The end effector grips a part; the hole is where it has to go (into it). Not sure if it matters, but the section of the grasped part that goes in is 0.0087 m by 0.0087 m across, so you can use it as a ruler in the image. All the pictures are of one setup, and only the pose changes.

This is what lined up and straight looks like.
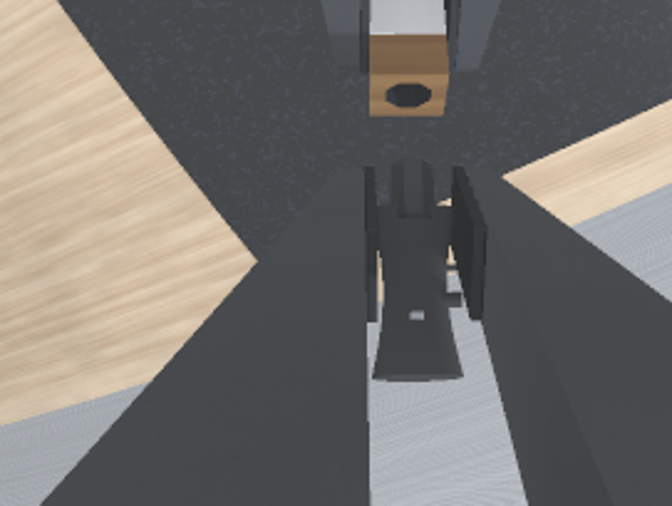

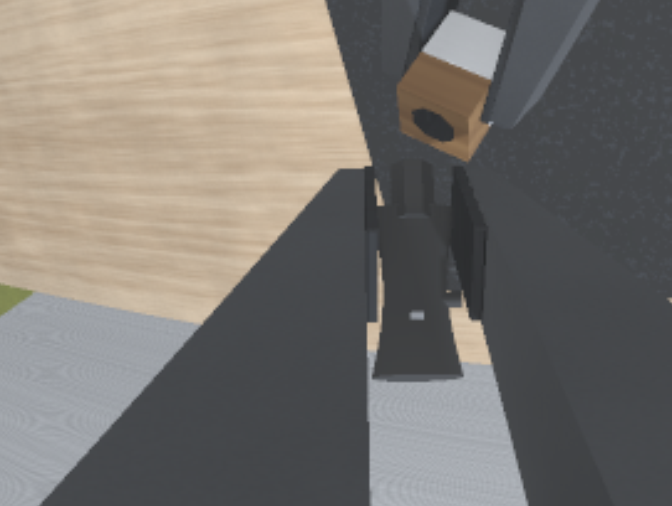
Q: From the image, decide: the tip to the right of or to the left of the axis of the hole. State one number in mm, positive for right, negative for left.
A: 1.1
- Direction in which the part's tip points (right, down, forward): [0.00, -0.84, 0.55]
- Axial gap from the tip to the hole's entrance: 9.5 mm

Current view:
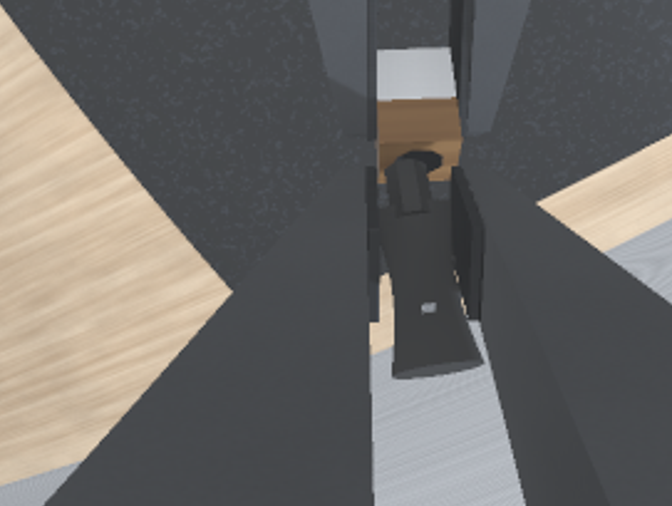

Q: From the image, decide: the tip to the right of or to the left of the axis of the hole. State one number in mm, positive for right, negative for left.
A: -3.0

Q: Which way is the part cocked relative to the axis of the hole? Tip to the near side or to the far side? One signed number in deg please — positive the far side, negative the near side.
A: 3
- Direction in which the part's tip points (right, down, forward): [-0.10, -0.77, 0.63]
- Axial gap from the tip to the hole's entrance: 1.8 mm

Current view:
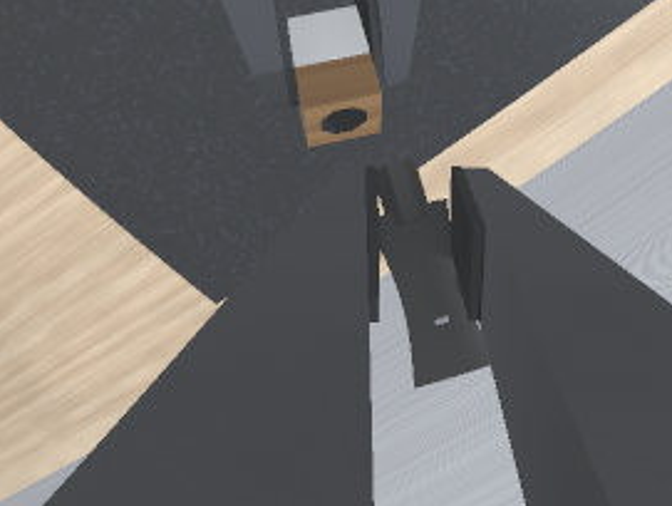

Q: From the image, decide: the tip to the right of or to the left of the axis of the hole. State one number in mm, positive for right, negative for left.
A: 7.5

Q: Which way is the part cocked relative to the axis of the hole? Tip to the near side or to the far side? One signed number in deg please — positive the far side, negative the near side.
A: -12
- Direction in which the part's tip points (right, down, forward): [-0.27, -0.90, 0.33]
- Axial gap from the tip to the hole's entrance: 14.6 mm

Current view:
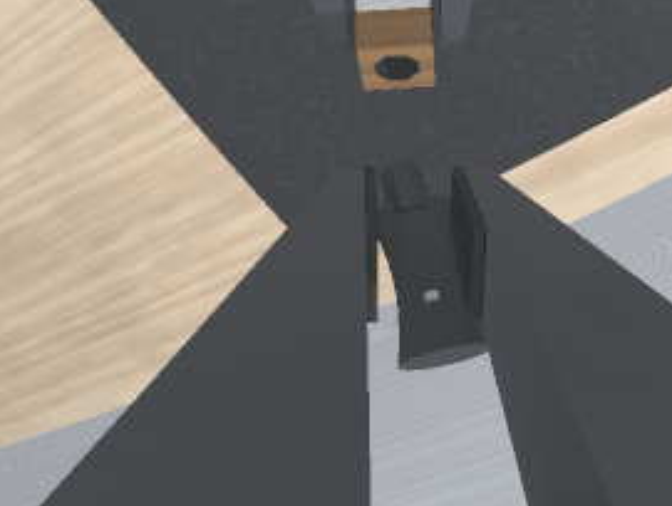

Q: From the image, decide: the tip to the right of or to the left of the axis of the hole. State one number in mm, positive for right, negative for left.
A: 0.0

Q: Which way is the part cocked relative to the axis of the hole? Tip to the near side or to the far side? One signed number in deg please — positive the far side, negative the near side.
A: 14
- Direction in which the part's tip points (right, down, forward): [-0.15, -0.67, 0.73]
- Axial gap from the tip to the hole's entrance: 26.3 mm

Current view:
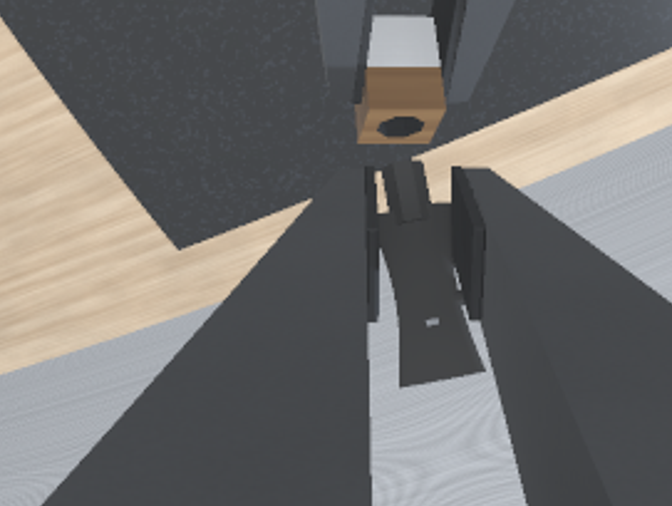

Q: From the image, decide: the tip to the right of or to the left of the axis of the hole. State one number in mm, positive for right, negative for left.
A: -0.6

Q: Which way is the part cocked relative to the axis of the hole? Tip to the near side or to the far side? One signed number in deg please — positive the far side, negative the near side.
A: -6
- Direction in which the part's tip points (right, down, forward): [-0.17, -0.91, 0.39]
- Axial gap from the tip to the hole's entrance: 12.3 mm

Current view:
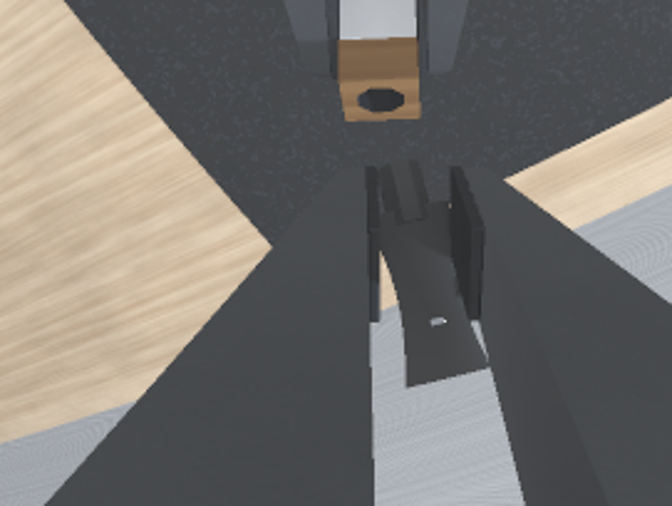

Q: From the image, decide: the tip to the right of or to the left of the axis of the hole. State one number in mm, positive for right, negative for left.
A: 3.1

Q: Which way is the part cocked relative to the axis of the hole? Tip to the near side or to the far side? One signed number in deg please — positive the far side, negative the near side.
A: -11
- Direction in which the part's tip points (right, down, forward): [-0.22, -0.91, 0.36]
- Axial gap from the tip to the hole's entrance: 16.2 mm

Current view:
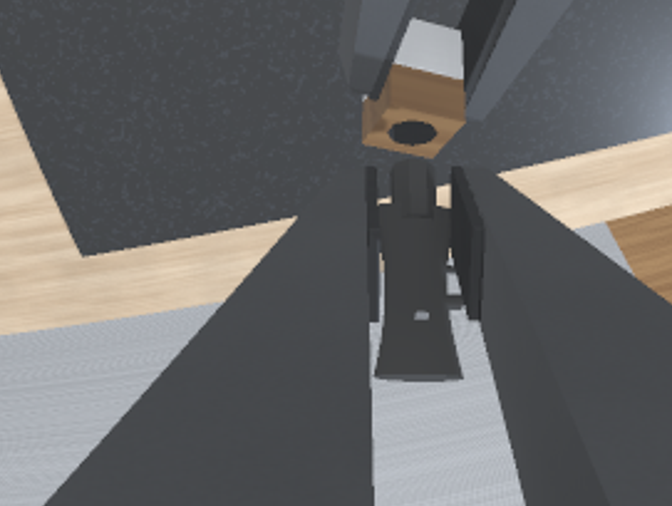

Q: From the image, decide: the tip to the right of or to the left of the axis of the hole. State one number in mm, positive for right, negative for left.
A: -0.1

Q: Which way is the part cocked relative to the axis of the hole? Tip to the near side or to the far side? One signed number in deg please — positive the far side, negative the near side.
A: -1
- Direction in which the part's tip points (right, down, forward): [0.00, -0.84, 0.55]
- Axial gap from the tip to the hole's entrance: 7.4 mm
